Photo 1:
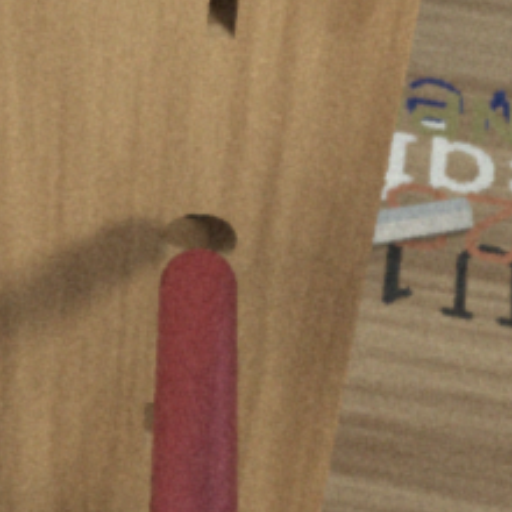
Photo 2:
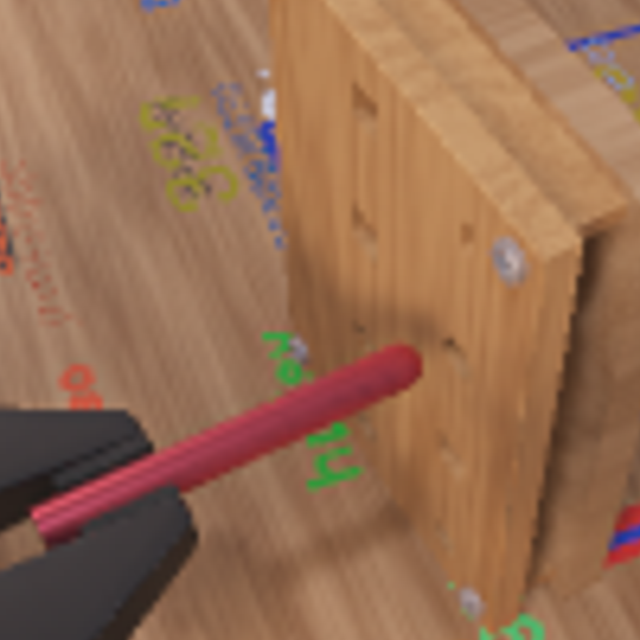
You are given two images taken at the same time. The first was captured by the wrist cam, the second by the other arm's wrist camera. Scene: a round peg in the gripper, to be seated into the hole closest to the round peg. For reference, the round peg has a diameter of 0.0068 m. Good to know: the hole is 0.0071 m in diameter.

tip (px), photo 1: (198, 258)
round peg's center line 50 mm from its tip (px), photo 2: (103, 503)
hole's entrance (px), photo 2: (457, 358)
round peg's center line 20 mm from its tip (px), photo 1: (195, 449)
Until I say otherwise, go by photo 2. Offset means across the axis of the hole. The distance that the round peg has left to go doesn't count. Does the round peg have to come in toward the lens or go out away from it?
out
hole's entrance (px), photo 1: (198, 240)
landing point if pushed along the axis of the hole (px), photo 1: (199, 205)
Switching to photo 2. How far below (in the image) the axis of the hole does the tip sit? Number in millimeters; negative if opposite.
-2.6
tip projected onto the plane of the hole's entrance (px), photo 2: (458, 338)
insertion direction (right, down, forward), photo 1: [-0.01, -0.61, 0.79]
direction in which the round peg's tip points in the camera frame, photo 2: [0.85, -0.37, 0.37]
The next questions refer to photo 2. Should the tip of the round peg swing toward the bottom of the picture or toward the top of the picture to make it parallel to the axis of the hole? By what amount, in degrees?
0°
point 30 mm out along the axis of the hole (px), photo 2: (278, 445)
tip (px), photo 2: (420, 357)
